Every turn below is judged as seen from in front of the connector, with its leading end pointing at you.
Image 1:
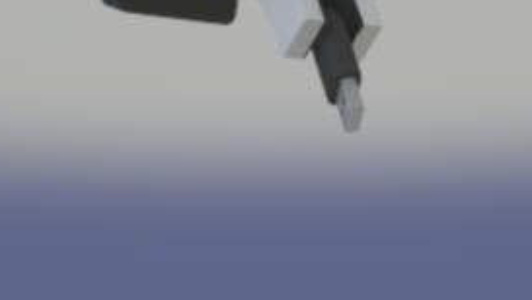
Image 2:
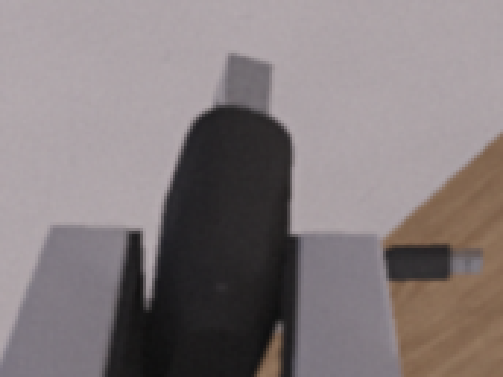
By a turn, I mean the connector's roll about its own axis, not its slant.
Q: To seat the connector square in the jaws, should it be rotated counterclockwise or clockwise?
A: clockwise
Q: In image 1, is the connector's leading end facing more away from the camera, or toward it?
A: toward
